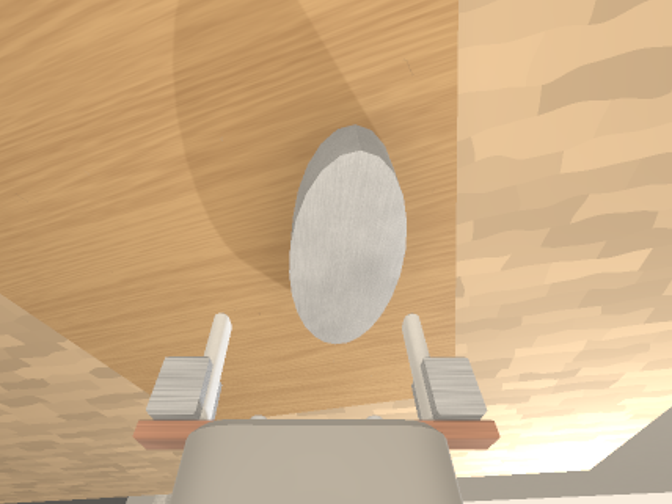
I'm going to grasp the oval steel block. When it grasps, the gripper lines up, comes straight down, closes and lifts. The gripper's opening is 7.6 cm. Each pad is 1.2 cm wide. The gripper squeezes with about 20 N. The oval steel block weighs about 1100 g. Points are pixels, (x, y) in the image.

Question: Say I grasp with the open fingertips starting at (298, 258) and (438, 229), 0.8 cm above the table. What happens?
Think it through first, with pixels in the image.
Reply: Way in: a finger hits the oval steel block at (293, 276).
Answer: A finger hits the oval steel block on the way in.
